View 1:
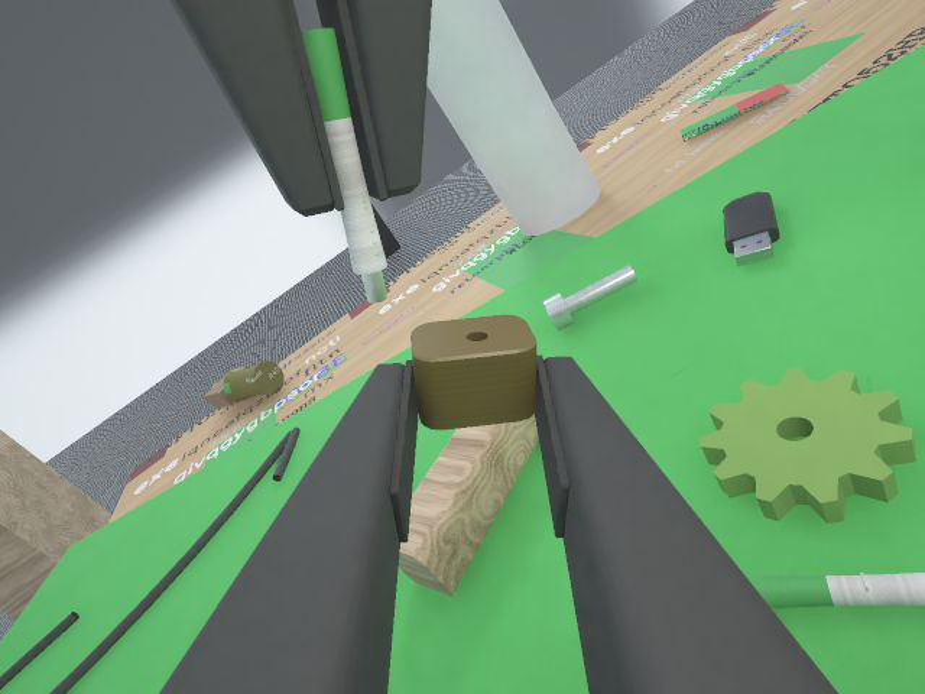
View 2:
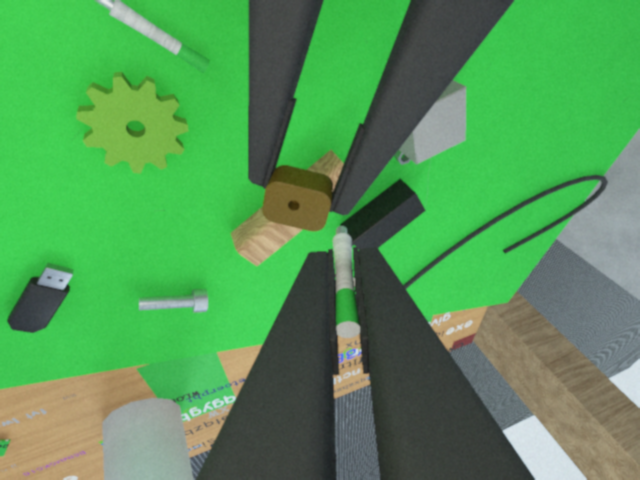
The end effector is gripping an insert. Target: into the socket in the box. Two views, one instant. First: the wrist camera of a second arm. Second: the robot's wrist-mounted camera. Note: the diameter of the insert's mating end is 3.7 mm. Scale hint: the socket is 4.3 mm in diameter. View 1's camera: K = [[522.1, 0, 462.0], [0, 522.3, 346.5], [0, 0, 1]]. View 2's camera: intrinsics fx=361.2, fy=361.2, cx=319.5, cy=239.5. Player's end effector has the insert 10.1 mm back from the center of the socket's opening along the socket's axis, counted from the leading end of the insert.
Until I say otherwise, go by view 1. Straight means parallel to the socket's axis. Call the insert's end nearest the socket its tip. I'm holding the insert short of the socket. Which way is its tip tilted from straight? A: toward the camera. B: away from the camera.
A

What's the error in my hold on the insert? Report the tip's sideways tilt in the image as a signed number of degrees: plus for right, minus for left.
5°

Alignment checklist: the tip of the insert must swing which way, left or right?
left

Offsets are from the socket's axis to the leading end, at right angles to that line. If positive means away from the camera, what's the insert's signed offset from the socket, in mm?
-1 mm

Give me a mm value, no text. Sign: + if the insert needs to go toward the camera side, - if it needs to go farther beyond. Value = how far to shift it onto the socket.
-1
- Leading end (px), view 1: (377, 299)
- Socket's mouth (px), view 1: (476, 336)
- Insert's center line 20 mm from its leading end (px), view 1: (351, 189)
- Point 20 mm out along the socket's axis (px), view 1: (471, 236)
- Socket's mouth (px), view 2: (293, 205)
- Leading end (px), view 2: (341, 230)
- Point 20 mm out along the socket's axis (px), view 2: (284, 235)
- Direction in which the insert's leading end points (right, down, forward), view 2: [0.01, -0.60, 0.80]
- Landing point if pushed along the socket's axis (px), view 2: (342, 215)
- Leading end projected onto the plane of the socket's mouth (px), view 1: (385, 347)
